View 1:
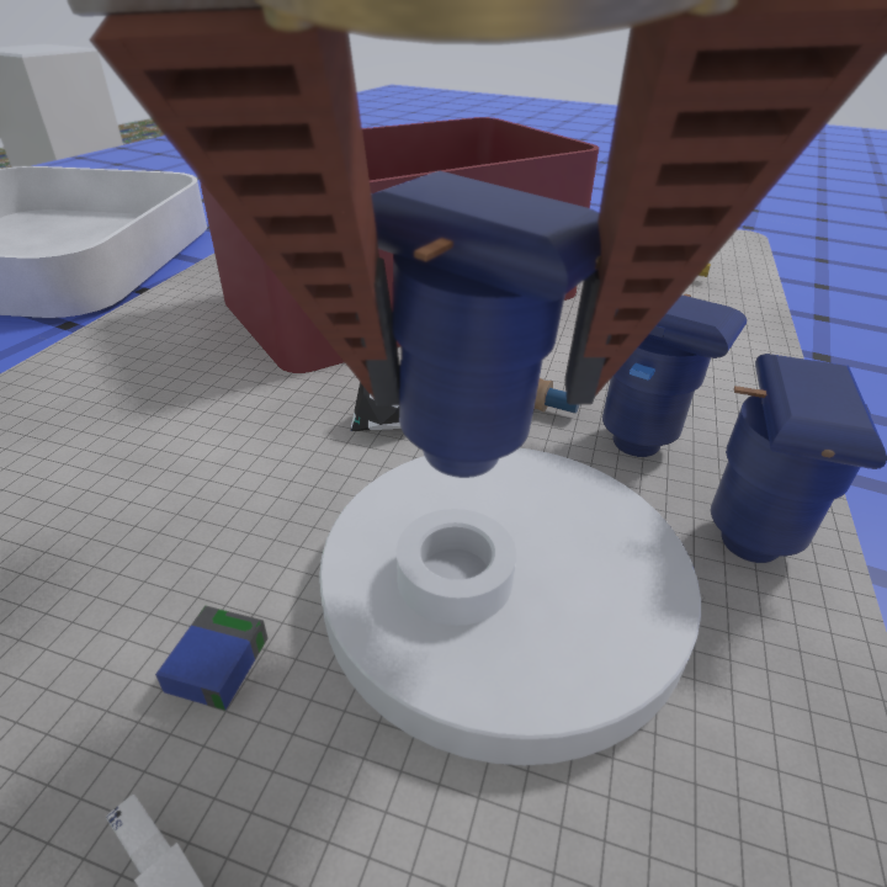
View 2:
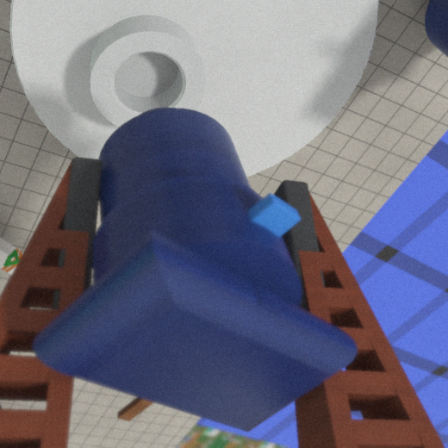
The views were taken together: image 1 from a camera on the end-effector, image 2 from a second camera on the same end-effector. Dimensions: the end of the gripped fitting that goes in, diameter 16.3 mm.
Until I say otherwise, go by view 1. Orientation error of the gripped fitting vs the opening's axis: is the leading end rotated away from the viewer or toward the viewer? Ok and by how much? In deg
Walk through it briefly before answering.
Leading end at (461, 453)
50 mm back along its center line: (486, 214)
If it were straight, that would be at (472, 211)
The difference has a component of 2.4 px toward the viewer
At about 1.86 px/mm, that's 2.4 / 1.86 = 1.3 mm
Its tail end leans asin(1.3 / 50) = 1° that way, so its leading end points away from the viewer
Final answer: 1° away
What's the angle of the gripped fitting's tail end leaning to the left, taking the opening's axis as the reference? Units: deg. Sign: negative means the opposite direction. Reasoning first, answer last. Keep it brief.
Leading end at (461, 453)
50 mm back along its center line: (486, 214)
If it were straight, that would be at (472, 211)
The difference has a component of 13.3 px to the right
At about 6.17 px/mm, that's 13.3 / 6.17 = 2.2 mm
Its tail end leans asin(2.2 / 50) = 3° that way, so its leading end points to the left
Final answer: -3
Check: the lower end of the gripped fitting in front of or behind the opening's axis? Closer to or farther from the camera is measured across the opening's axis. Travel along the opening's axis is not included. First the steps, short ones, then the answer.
View 1: leading end at (461, 453), opening at (456, 549)
View 2: leading end at (161, 139), opening at (148, 85)
Let g be the gap along the axis, d the offset away from view 1's camera, and s the offset to the right in view 1
s ≈ 0.1 mm
In view 1 it looks 20.2 mm out along the axis: 0.69 g + 0.73 d = 20.2
In view 2 it looks 11.2 mm out along the axis: 0.49 g - 0.83 d + 0.27 s = 11.2
Solving: g = 26.8 mm, d = 2.4 mm
Final answer: behind
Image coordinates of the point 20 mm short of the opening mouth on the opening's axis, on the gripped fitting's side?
(459, 485)
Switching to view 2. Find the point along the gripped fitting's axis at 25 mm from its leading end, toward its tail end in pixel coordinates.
(181, 226)
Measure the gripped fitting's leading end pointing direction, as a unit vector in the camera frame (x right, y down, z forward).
[-0.17, -0.59, 0.79]
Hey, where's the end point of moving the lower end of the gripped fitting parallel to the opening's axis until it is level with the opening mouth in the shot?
(150, 76)
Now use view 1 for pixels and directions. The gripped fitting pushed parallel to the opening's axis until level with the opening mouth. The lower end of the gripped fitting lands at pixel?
(456, 542)
